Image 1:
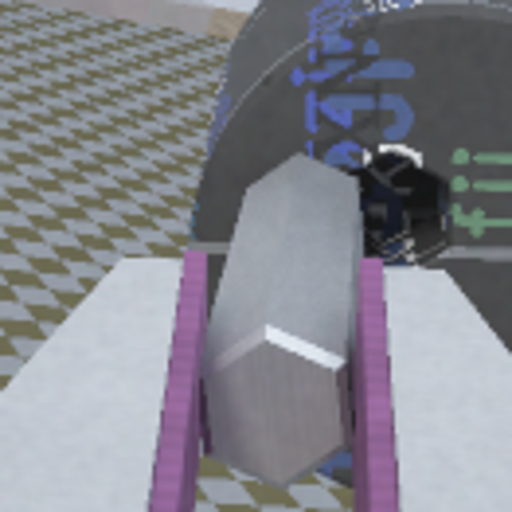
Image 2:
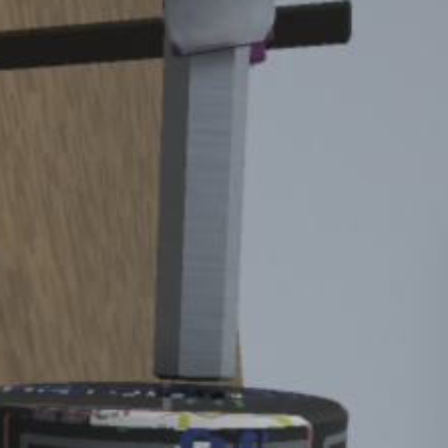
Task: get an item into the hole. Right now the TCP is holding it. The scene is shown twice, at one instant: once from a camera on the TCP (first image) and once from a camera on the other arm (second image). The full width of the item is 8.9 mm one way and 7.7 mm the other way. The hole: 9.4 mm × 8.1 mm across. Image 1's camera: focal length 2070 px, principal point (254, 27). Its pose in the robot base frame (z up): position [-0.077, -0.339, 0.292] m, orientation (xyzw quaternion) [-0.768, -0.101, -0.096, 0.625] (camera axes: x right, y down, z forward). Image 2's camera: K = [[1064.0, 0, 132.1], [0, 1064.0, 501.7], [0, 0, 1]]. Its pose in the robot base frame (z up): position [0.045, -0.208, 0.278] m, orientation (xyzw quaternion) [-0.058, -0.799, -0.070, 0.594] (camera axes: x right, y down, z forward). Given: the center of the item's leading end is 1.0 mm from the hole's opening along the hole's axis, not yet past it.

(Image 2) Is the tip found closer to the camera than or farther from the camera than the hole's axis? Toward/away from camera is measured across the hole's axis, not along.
farther
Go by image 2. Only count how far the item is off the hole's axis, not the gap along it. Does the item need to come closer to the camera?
Yes.
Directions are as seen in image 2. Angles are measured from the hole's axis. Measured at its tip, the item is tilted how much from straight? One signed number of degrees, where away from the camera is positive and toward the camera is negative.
-2.3°
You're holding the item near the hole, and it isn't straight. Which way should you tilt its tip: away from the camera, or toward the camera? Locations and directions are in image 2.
away
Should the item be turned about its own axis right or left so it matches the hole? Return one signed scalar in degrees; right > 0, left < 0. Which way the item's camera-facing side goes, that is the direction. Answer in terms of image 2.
-6.9
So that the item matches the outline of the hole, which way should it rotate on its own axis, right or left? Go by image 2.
left
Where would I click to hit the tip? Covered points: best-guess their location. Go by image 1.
(305, 212)
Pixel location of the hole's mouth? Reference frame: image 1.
(391, 217)
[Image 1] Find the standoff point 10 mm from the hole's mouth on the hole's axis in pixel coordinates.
(397, 256)
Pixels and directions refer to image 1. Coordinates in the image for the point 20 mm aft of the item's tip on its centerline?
(292, 295)
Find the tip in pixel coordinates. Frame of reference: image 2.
(193, 380)
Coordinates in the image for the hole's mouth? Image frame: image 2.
(190, 394)
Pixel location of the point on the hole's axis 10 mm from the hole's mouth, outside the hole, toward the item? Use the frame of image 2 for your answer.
(194, 294)
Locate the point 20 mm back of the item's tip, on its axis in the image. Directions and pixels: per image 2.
(201, 187)
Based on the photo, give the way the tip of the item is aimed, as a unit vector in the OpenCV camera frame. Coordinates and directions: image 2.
[-0.03, 0.99, 0.15]
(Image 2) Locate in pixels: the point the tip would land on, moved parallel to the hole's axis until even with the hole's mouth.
(193, 389)
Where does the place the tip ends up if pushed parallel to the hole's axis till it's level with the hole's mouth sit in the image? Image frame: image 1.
(305, 209)
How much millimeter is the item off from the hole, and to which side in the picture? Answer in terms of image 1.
6 mm to the left
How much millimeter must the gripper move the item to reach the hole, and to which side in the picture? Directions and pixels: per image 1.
6 mm to the right
